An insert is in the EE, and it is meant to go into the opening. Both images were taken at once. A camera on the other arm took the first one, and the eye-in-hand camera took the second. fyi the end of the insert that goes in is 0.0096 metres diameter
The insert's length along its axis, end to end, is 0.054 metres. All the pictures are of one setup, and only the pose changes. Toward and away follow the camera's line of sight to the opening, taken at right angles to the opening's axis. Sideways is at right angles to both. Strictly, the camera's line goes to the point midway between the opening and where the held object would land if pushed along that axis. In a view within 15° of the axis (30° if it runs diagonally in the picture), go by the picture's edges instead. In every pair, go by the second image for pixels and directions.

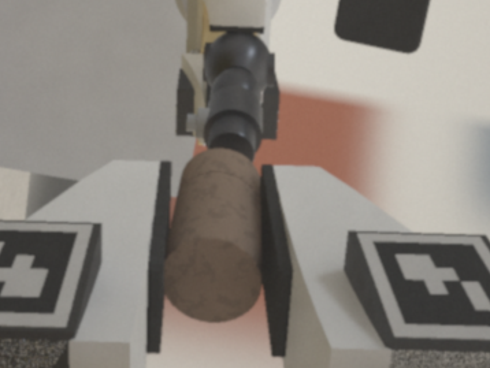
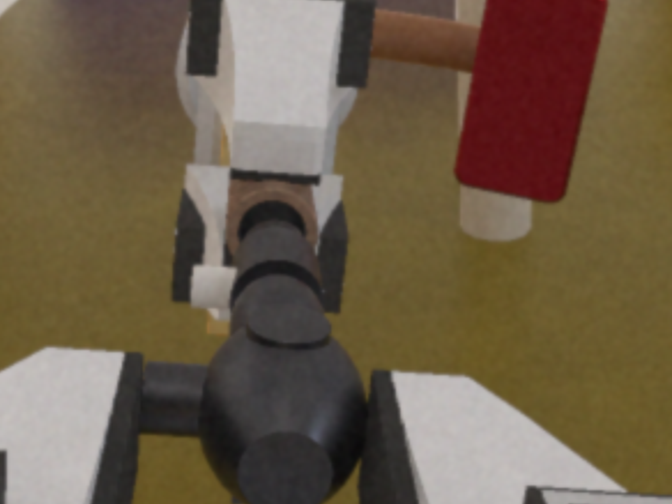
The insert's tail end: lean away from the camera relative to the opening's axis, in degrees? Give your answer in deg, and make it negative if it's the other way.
0
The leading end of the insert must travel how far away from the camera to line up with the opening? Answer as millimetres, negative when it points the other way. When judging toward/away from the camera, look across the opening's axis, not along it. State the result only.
1.4
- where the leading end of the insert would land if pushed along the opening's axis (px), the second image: x=272, y=224
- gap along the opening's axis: 10.2 mm

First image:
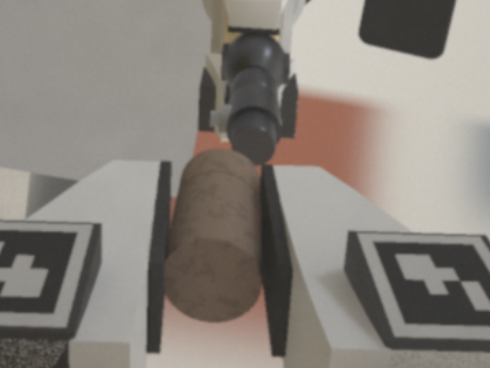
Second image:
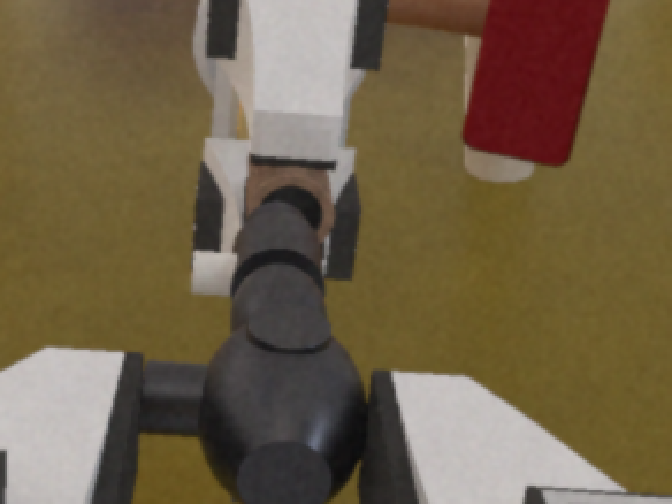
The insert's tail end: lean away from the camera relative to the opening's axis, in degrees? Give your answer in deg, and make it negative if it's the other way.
0
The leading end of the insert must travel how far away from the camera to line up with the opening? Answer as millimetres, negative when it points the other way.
6.3
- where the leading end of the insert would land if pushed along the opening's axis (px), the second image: x=274, y=181
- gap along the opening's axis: 18.5 mm

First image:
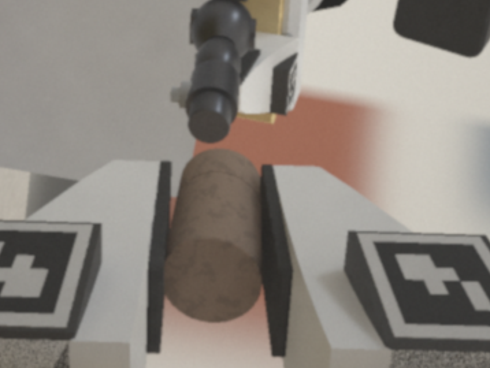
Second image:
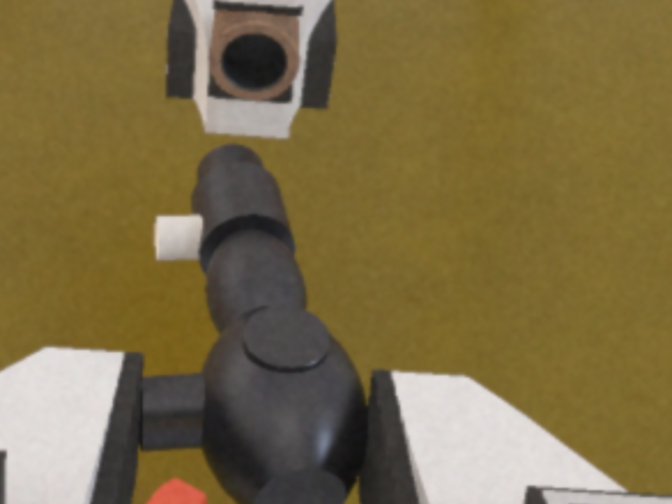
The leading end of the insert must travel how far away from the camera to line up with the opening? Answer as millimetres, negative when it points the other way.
-4.0
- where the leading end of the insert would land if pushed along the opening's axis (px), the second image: x=236, y=83
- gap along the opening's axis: 24.3 mm

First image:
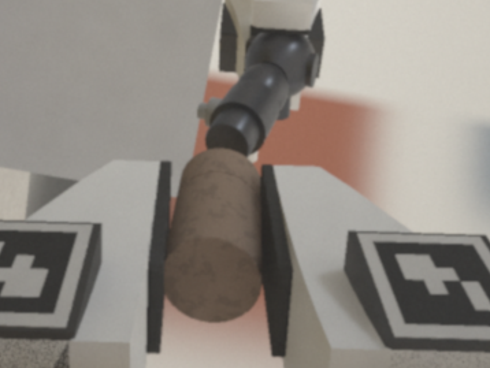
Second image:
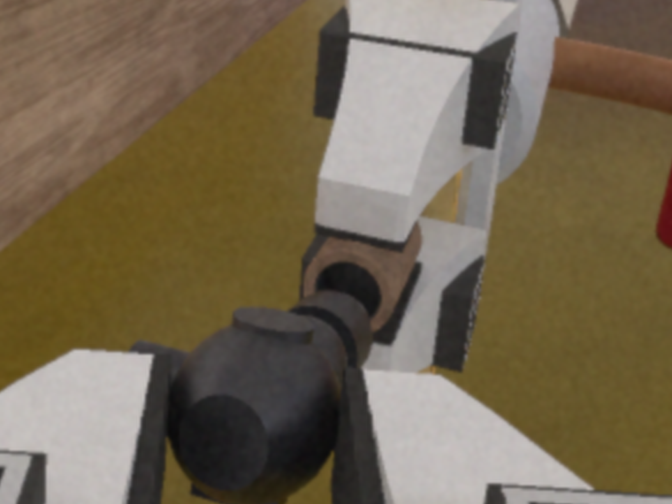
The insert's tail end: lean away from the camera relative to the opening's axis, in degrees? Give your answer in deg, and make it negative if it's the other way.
-15
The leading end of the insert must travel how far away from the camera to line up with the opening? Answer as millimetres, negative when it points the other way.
0.9
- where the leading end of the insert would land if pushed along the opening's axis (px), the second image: x=356, y=293
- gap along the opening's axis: 10.7 mm

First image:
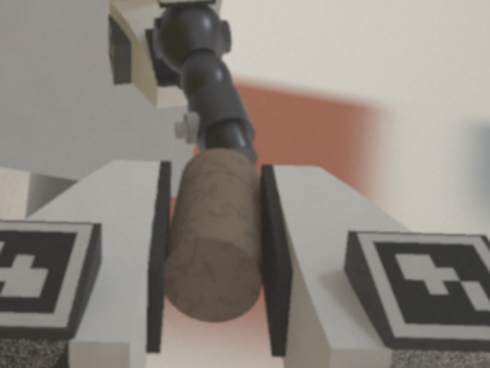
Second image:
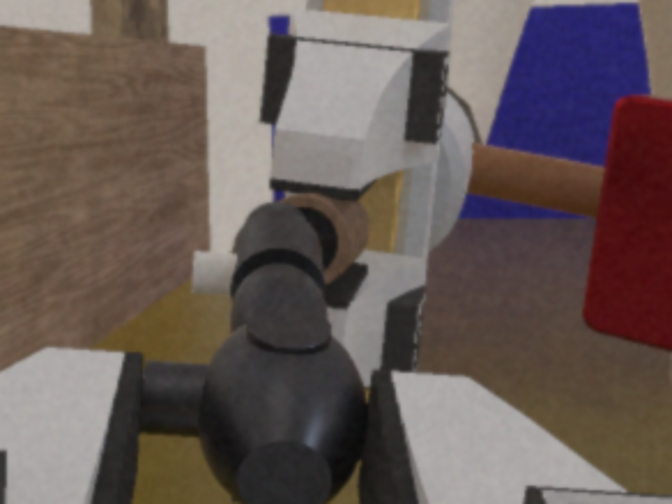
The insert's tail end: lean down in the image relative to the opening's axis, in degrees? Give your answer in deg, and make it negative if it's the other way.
20
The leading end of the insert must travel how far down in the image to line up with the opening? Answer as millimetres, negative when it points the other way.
2.7
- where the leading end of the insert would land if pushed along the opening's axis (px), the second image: x=290, y=224
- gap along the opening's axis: 10.5 mm

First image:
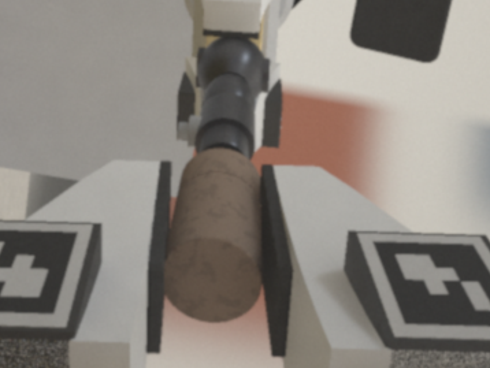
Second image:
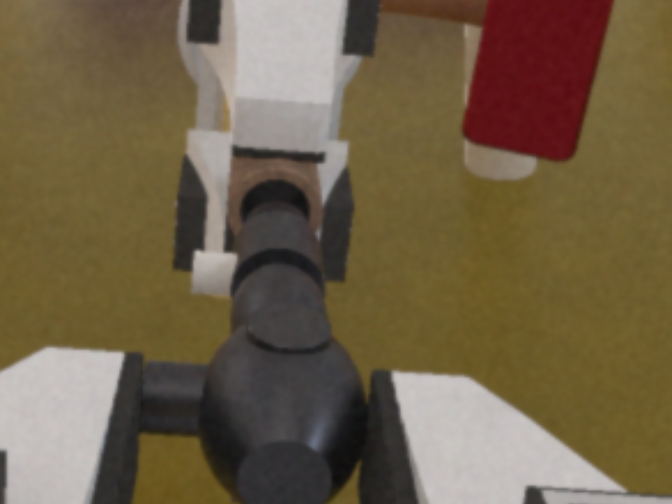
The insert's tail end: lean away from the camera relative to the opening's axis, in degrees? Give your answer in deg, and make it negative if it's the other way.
0
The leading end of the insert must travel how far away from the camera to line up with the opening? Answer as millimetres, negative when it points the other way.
0.0
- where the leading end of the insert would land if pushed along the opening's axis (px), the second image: x=275, y=212
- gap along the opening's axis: 6.3 mm
